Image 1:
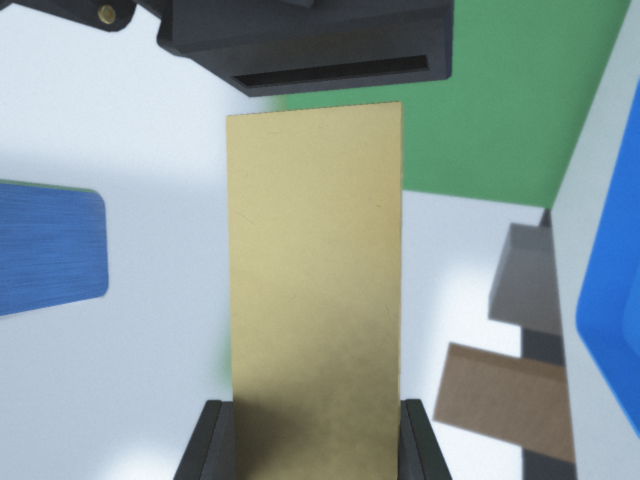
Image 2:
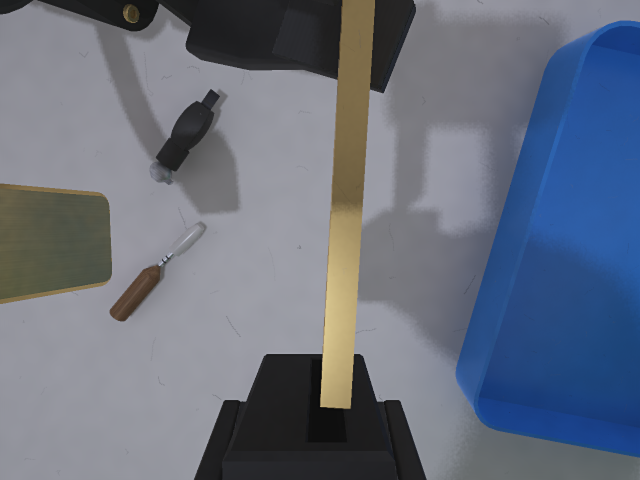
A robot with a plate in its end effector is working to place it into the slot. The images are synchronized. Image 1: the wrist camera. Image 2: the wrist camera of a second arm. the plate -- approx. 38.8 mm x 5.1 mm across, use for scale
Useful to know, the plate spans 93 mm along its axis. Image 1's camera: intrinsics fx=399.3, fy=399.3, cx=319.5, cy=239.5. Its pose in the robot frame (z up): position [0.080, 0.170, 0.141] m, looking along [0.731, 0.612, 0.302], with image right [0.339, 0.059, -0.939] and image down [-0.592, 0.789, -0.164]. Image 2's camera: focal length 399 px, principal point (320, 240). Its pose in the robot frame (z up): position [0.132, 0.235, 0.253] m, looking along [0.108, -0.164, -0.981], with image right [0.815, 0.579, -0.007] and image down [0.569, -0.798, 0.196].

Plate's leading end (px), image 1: (310, 111)
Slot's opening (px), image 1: (326, 73)
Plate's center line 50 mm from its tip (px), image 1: (312, 337)
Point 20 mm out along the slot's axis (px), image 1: (323, 170)
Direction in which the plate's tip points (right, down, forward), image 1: [-0.01, -1.00, -0.08]
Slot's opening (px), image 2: (325, 390)
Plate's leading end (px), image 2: (333, 366)
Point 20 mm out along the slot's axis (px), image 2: (325, 303)
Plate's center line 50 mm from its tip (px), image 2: (347, 132)
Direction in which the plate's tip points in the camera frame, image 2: [-0.05, 1.00, 0.05]
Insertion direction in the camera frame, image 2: [0.00, 1.00, 0.06]
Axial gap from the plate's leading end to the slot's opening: 0.70 cm
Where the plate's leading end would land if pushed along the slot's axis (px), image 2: (333, 397)
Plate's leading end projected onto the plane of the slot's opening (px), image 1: (311, 78)

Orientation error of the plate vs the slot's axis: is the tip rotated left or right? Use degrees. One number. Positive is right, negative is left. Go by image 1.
-2

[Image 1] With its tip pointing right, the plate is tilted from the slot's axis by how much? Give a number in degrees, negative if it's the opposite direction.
-2

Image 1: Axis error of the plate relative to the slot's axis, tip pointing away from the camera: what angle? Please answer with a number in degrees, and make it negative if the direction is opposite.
-3

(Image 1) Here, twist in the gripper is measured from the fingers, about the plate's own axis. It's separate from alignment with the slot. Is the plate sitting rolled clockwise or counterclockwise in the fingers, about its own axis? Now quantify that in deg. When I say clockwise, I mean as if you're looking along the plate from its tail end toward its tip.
Counterclockwise, 17 degrees

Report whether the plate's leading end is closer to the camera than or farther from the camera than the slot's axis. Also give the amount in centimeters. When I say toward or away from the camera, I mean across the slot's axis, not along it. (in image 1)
Farther, 0.28 cm

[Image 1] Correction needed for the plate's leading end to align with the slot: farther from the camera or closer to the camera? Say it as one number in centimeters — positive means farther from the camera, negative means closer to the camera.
-0.28

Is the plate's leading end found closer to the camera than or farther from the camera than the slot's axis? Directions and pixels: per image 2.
Closer

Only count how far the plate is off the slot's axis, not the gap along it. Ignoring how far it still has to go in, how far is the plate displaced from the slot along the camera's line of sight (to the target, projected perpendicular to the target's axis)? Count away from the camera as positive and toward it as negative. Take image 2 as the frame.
-3.7 mm

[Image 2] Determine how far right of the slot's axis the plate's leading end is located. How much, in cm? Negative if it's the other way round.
+0.17

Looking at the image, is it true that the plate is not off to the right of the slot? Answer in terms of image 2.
No
